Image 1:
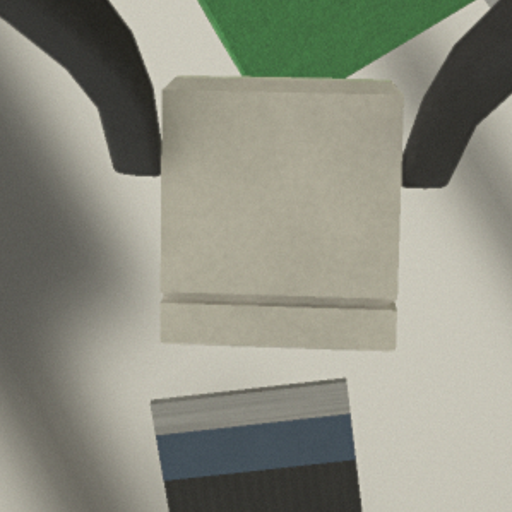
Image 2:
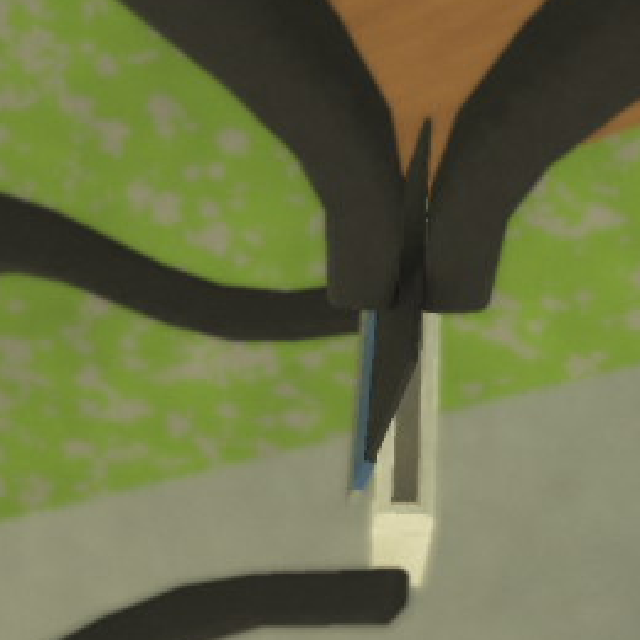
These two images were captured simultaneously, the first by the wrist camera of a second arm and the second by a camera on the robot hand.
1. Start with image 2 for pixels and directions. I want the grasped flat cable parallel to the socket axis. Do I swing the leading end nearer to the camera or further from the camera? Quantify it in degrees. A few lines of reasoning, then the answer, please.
Leading end at (359, 393)
20 mm back along its center line: (401, 286)
If it were straight, that would be at (361, 314)
The difference has a component of 32.2 px further from the camera
At about 11.41 px/mm, that's 32.2 / 11.41 = 2.8 mm
Its tail end leans asin(2.8 / 20) = 8° that way, so its leading end points nearer to the camera
Answer: Further, 8°

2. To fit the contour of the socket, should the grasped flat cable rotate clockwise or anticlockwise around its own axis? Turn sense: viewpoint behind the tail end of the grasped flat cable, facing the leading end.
Anticlockwise

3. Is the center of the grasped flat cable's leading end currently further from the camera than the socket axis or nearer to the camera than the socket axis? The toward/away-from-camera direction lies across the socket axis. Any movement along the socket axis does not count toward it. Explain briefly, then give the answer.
Image 2: leading end at (359, 393), socket at (409, 379)
Image 1: leading end at (248, 390), socket at (277, 341)
Let g be the gap along the axis, d the offset away from image 2's camera, and s the offset to the right in image 2
s ≈ -4.6 mm
In image 2 it looks -1.8 mm out along the axis: 0.33 g + 0.94 d + 0.04 s = -1.8
In image 1 it looks 5.6 mm out along the axis: 0.95 g - 0.32 s = 5.6
Solving: g = 4.3 mm, d = -3.2 mm
Answer: Nearer

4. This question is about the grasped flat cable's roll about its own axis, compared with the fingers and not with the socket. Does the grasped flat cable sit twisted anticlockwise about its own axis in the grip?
No
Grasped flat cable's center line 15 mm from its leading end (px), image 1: (264, 504)
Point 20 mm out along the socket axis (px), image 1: (274, 503)
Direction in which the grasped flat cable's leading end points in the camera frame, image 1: [-0.13, -0.96, -0.25]
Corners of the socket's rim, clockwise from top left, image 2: (401, 264), (425, 265), (417, 502), (391, 500)
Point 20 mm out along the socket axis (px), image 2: (417, 301)
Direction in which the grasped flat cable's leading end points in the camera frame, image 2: [-0.19, 0.53, 0.83]
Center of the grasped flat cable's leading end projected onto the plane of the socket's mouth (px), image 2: (359, 408)
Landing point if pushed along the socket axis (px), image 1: (248, 353)
